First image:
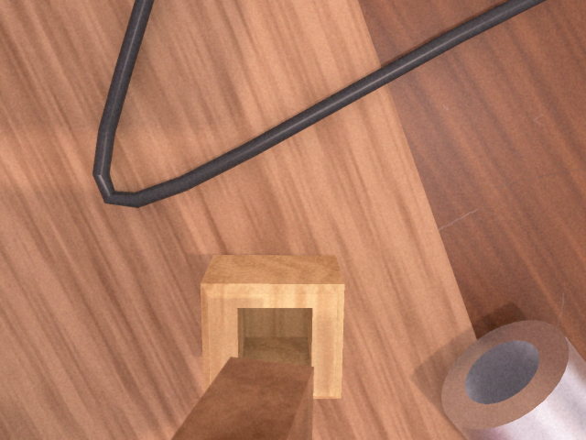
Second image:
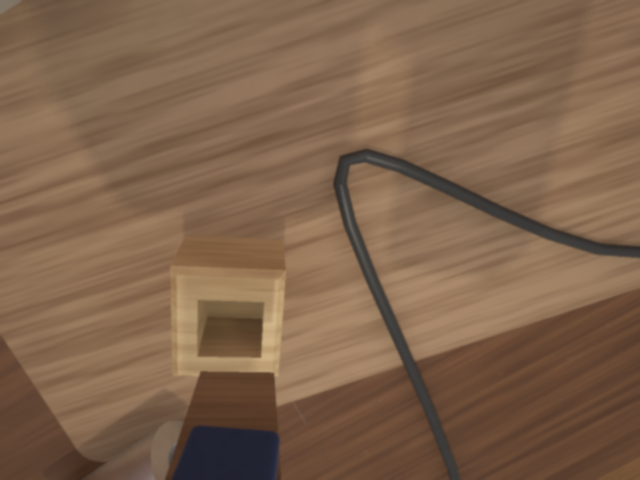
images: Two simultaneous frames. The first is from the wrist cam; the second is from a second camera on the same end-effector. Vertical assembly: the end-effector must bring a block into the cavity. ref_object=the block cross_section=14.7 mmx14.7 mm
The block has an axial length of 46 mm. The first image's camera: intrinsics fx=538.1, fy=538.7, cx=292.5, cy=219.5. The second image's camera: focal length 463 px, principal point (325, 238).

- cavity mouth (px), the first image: (274, 342)
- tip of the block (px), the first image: (271, 400)
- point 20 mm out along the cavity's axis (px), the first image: (272, 388)
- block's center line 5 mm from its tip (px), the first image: (263, 416)
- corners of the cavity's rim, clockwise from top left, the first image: (237, 307), (312, 308), (311, 376), (238, 376)
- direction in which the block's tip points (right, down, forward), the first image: [0.22, -0.21, 0.95]
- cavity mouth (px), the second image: (230, 329)
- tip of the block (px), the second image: (236, 406)
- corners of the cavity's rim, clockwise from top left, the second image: (197, 299), (264, 302), (261, 357), (197, 356)
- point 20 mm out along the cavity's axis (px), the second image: (223, 377)
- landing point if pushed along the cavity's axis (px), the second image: (243, 330)
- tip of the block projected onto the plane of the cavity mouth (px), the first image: (274, 328)
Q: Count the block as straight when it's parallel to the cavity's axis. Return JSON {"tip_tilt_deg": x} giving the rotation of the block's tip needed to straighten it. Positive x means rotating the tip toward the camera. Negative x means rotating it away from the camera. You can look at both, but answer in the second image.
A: {"tip_tilt_deg": 13}
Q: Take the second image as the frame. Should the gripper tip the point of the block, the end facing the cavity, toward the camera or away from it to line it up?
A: Toward the camera
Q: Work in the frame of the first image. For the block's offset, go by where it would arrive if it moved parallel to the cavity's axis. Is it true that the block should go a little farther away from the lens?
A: Yes
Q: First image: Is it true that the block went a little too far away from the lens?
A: No
